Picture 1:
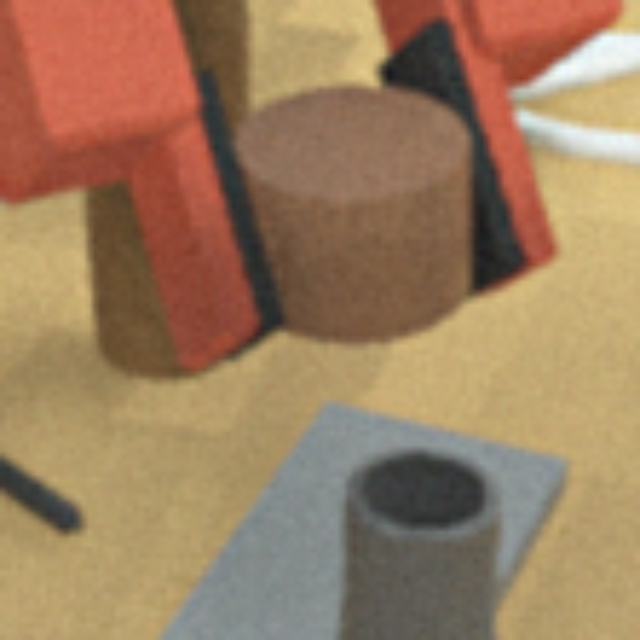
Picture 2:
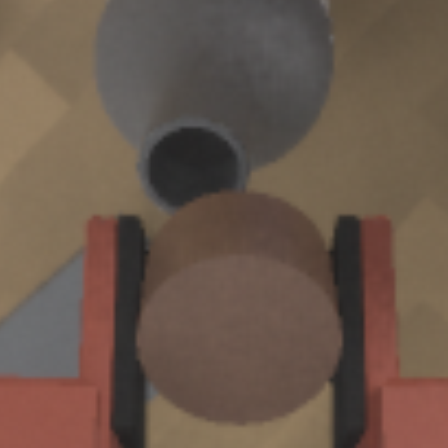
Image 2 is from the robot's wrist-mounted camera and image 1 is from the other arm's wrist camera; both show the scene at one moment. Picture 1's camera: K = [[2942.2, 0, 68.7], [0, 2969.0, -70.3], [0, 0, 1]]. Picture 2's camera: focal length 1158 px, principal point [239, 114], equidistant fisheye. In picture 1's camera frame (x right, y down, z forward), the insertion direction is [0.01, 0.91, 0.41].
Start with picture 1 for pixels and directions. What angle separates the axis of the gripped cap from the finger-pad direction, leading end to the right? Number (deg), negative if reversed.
0
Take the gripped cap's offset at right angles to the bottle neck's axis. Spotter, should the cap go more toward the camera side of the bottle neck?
No
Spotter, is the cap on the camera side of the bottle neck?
Yes
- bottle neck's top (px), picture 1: [423, 491]
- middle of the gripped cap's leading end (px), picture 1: [354, 283]
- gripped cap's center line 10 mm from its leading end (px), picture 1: [352, 182]
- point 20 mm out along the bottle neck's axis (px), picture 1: [431, 298]
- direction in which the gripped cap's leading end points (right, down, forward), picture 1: [0.06, 0.91, 0.41]
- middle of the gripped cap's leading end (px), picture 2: [238, 272]
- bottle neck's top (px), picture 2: [193, 170]
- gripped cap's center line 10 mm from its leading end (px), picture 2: [239, 321]
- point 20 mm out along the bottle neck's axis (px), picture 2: [179, 246]
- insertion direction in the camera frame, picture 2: [0.04, -0.37, 0.93]
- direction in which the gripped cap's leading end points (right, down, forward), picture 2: [-0.01, -0.38, 0.93]
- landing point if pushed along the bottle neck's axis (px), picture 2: [245, 186]
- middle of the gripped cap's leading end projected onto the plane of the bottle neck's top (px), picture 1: [347, 494]
